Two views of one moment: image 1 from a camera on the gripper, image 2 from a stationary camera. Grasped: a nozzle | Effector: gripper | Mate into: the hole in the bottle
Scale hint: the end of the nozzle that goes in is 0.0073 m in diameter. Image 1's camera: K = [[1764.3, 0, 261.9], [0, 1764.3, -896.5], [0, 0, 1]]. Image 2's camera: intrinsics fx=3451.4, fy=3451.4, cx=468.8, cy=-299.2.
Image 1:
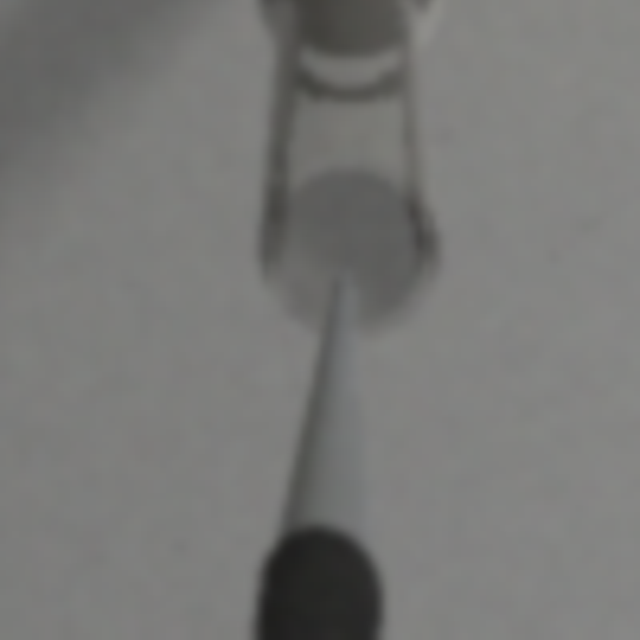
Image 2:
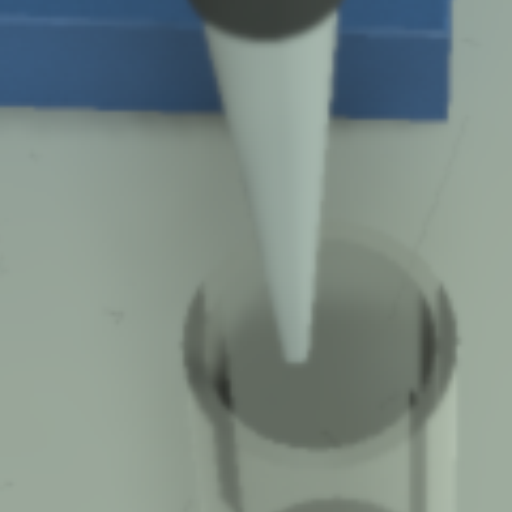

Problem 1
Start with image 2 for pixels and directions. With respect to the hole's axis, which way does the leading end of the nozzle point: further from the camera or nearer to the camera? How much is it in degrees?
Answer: Nearer, 3°
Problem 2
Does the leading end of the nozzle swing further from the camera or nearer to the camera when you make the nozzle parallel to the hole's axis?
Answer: Further
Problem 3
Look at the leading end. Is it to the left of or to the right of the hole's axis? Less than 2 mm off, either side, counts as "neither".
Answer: neither
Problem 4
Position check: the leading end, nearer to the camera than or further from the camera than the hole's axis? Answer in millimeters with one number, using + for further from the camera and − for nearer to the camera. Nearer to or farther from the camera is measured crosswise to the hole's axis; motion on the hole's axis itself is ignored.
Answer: -1.2
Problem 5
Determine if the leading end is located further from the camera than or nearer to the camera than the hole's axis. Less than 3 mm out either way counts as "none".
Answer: none
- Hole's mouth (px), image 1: (348, 247)
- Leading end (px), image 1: (344, 275)
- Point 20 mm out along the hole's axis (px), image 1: (348, 392)
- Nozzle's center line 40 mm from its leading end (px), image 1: (319, 603)
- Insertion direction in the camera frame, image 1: [0.05, 0.06, 1.00]
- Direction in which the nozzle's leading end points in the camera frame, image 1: [0.09, 0.10, 0.99]
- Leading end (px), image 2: (295, 352)
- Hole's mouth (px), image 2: (320, 341)
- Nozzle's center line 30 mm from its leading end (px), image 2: (274, 70)
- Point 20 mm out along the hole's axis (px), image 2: (312, 179)
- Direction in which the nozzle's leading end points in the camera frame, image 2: [0.00, 0.64, 0.77]
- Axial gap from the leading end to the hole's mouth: 1.2 mm
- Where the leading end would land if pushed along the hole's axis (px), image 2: (296, 361)
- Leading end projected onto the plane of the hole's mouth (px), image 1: (344, 268)
